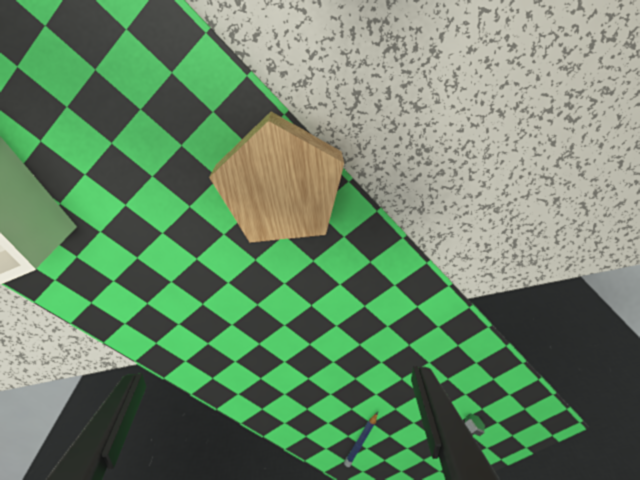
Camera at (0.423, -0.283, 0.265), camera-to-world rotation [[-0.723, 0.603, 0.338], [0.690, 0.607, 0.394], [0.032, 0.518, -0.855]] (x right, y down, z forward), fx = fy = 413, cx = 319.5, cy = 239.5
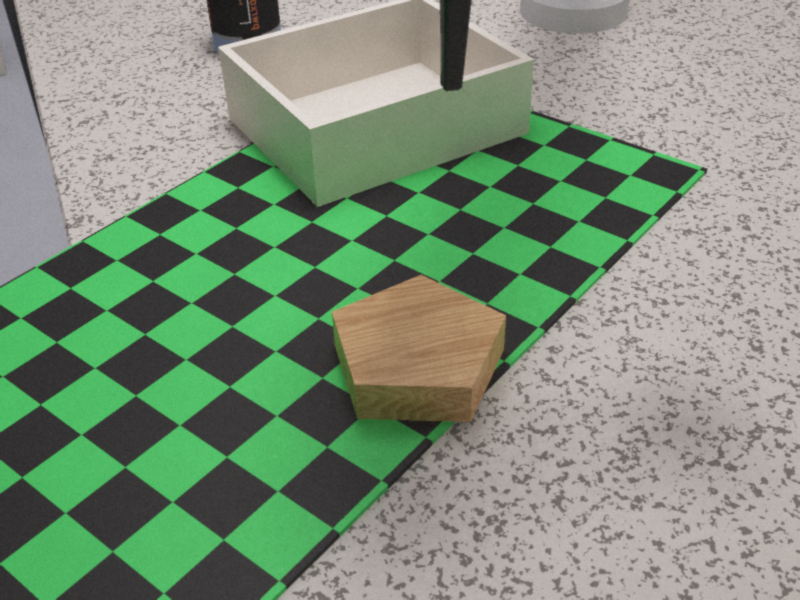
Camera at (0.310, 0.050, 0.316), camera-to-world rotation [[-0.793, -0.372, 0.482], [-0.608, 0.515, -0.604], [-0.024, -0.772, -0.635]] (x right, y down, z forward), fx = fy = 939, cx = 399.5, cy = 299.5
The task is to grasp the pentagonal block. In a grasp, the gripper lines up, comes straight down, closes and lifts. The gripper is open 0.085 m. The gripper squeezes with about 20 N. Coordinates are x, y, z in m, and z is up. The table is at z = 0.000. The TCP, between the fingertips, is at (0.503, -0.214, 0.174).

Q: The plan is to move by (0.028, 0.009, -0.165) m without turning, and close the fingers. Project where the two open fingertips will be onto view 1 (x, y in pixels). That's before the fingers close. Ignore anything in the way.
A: (212, 212) and (335, 211)

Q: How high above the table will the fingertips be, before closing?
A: 0.010 m

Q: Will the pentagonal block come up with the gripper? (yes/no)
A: yes
